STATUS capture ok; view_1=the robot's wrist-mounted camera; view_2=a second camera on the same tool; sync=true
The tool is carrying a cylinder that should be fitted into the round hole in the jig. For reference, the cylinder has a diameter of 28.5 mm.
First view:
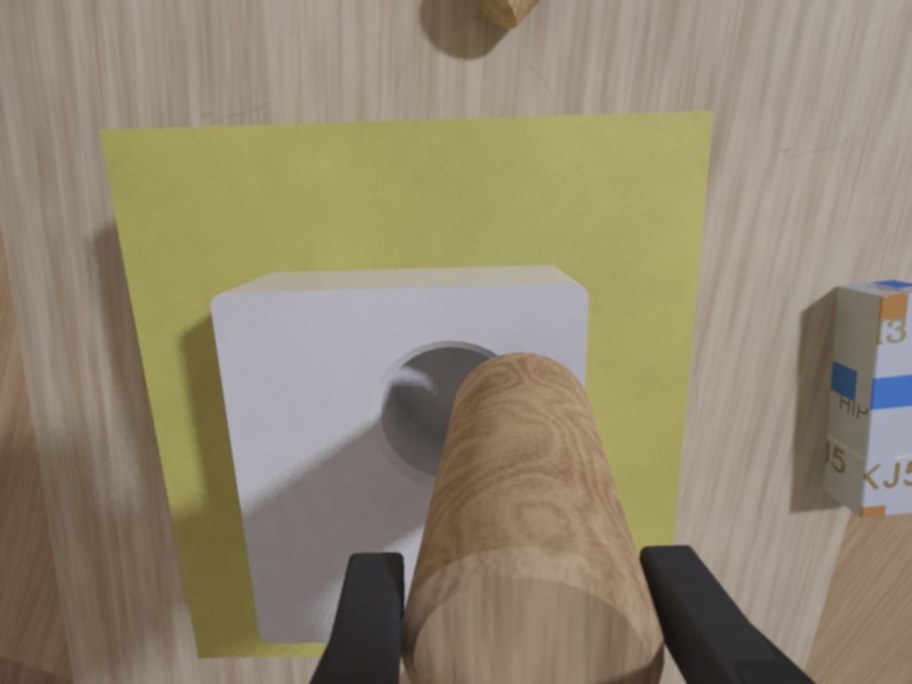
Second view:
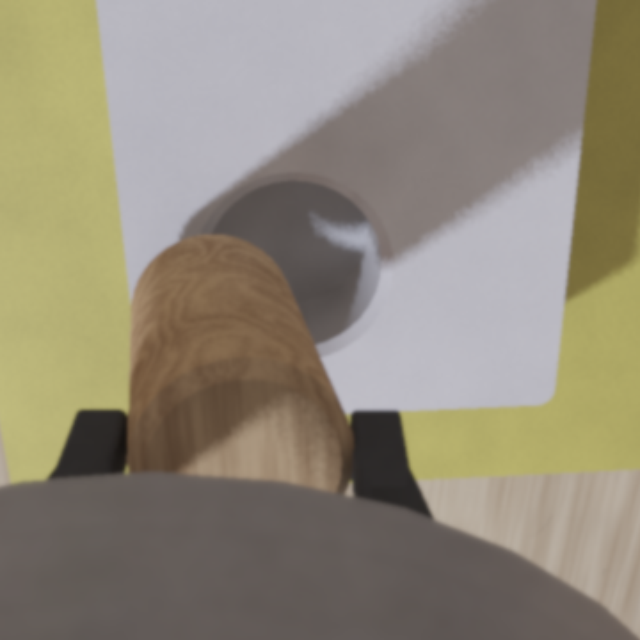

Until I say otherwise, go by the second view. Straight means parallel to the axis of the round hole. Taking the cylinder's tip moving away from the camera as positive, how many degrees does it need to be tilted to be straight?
-4°
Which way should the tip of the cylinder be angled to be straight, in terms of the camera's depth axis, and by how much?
Toward the camera, 4°
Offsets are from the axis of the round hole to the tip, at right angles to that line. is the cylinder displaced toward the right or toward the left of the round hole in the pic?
toward the left
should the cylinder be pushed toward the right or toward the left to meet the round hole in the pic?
toward the right
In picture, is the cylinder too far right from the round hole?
No
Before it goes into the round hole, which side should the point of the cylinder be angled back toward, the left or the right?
It should be angled back toward the right.
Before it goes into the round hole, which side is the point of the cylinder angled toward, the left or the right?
It's angled toward the left.
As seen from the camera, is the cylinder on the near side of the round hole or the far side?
far
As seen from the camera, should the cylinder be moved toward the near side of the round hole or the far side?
near
